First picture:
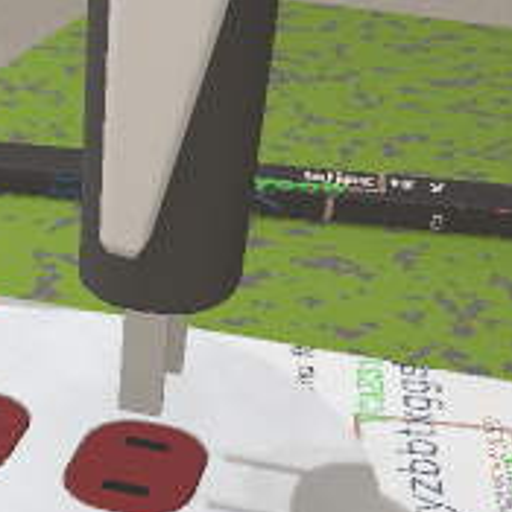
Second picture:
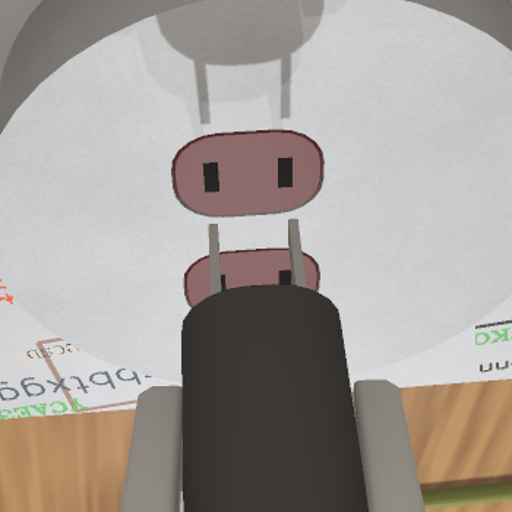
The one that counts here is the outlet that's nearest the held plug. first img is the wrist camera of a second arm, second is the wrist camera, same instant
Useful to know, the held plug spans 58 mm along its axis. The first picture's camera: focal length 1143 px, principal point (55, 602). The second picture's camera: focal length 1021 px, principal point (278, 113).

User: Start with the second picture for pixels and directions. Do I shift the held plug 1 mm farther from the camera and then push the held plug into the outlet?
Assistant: Yes. It's already straight, so go ahead.

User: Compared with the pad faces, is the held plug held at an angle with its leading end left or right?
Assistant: Left
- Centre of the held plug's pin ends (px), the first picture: (151, 390)
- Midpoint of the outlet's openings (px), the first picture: (136, 465)
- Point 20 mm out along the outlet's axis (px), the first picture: (144, 354)
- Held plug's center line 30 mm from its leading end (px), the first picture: (167, 195)
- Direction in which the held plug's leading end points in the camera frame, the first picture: [-0.02, 0.74, 0.67]
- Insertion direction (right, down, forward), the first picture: [-0.01, 0.74, 0.67]
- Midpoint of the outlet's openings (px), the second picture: (248, 175)
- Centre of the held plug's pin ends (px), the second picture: (253, 232)
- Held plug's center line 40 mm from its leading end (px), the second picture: (272, 464)
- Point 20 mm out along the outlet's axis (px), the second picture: (256, 267)
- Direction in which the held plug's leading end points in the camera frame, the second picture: [-0.08, -0.68, 0.73]
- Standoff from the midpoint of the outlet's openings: 14 mm
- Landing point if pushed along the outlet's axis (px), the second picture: (247, 169)
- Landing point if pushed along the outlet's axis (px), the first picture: (145, 466)

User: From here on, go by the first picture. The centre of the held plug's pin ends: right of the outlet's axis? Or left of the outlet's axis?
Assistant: Right

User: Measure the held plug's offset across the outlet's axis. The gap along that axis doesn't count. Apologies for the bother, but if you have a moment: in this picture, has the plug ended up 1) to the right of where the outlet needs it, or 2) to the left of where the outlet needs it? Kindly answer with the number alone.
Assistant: 1

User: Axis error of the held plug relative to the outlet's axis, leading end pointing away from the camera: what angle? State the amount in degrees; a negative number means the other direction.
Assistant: 0
